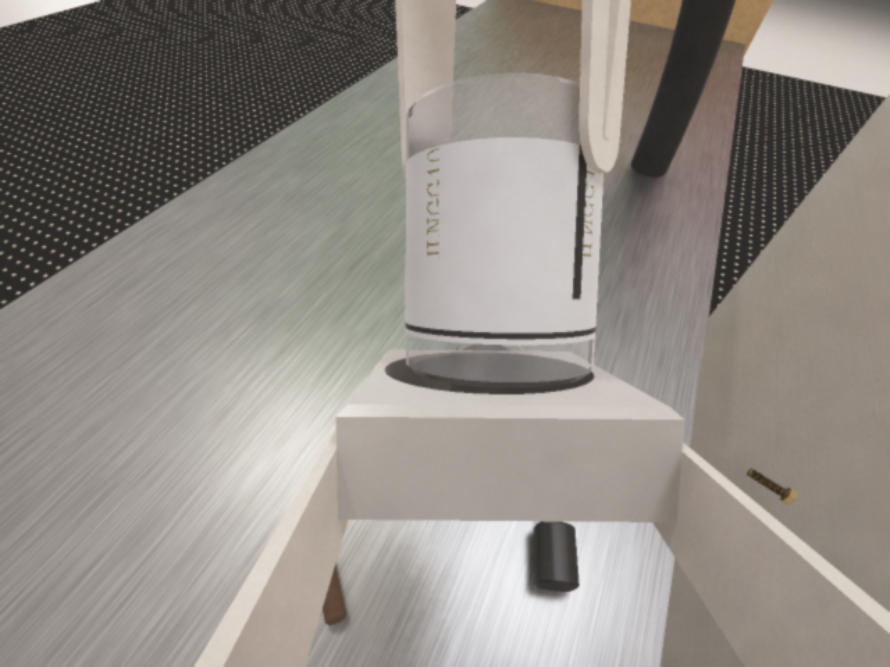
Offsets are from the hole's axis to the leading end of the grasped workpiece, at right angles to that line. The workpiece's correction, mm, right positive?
-3.2 mm
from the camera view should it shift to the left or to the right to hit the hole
to the left
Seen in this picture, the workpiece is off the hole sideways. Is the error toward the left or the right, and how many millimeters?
Toward the right, 3.2 mm
